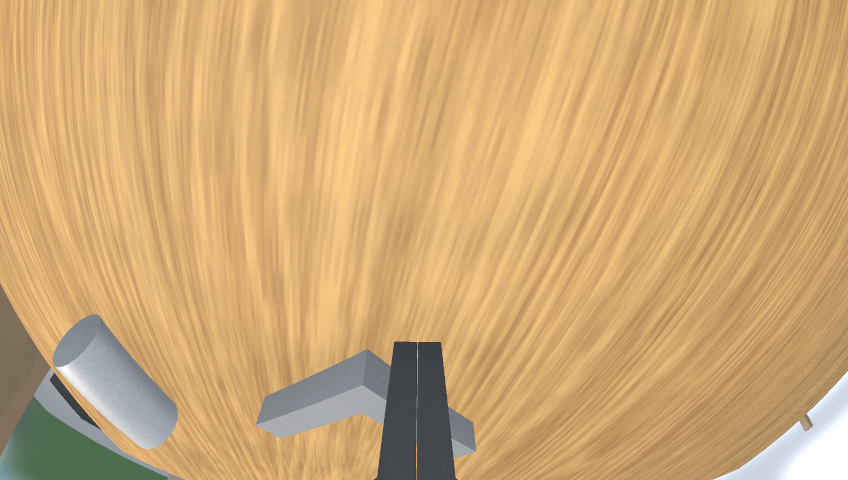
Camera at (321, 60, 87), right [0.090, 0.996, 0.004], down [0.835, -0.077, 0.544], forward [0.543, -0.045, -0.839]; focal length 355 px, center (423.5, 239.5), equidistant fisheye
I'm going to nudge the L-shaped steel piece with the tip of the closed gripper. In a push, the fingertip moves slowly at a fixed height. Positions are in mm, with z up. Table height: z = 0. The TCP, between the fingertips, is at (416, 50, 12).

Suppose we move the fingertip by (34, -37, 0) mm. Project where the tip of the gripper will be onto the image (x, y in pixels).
(337, 407)

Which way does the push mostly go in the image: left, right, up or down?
left

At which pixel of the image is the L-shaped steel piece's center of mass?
(367, 411)

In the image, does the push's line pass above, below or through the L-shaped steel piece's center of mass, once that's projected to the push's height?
Above it

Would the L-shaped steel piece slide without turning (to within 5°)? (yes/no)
no

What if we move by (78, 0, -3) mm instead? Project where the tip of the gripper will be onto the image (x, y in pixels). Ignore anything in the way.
(433, 441)

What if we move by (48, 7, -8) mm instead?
(443, 405)

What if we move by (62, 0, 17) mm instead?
(431, 467)

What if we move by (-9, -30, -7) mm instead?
(329, 327)
